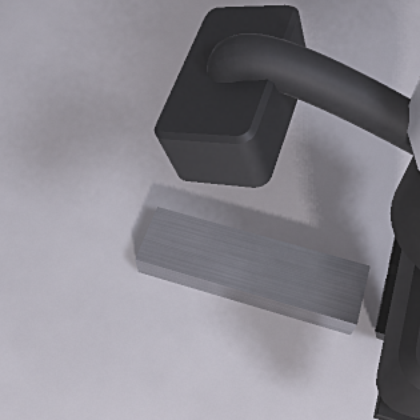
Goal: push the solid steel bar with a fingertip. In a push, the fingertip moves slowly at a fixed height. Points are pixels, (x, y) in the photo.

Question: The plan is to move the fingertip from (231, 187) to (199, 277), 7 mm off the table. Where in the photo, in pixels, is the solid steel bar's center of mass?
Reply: (251, 269)

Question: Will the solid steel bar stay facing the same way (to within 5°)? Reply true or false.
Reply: false
